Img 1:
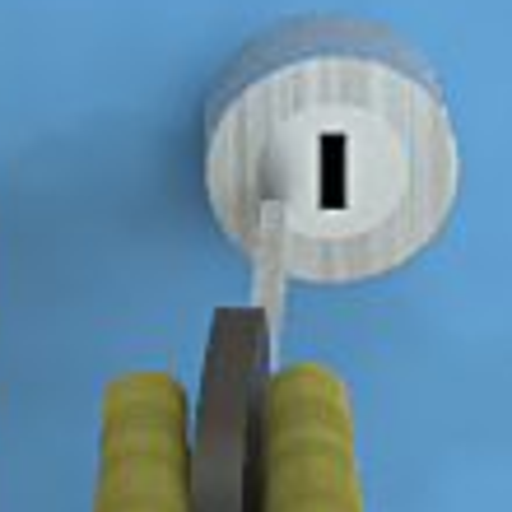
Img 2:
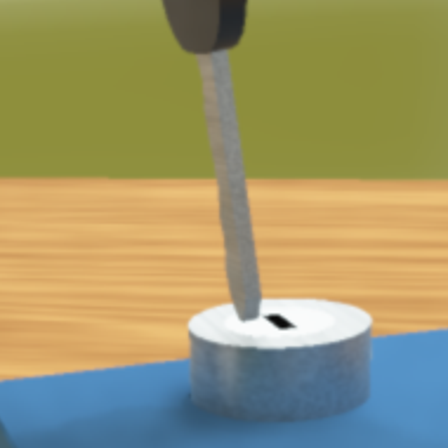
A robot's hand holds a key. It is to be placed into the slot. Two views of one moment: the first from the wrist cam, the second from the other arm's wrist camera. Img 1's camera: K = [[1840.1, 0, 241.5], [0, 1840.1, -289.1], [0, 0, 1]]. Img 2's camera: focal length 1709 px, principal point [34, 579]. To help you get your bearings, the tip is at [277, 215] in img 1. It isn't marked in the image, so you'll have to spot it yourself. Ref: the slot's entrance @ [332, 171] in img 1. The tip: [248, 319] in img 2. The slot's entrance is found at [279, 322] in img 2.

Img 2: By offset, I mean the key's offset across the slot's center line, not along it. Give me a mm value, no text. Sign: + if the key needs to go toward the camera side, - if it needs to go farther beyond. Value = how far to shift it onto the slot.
-4.4
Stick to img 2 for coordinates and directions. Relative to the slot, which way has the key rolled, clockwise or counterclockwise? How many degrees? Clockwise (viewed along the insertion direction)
0°
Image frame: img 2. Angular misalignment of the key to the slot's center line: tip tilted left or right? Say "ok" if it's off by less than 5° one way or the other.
Right
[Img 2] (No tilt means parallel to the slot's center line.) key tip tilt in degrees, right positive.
7
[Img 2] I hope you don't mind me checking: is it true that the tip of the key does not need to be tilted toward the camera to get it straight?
Yes
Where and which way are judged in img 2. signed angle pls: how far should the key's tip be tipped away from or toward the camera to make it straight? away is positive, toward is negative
+3°
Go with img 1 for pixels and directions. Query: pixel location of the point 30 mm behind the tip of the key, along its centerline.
[249, 421]
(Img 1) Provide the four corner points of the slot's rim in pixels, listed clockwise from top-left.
[317, 133], [346, 132], [347, 209], [318, 210]
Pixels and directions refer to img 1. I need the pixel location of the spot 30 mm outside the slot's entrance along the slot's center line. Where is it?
[365, 400]
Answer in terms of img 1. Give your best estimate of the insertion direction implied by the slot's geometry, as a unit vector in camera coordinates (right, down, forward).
[-0.03, -0.28, 0.96]
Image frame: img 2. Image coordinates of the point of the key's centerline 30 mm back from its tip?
[209, 50]
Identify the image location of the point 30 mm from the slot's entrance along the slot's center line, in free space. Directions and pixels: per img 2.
[278, 55]
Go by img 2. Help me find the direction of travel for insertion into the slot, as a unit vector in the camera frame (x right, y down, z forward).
[0.06, 0.91, 0.40]
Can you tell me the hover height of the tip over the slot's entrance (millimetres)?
1.6 mm
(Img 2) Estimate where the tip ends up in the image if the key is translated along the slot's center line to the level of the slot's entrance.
[248, 333]
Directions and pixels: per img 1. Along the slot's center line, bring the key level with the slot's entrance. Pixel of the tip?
[276, 205]
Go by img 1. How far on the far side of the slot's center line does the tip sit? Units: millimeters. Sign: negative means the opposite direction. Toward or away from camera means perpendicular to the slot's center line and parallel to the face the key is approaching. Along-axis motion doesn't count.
2.6
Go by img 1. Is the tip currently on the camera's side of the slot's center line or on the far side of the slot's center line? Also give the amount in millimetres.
Far side, 2.6 mm
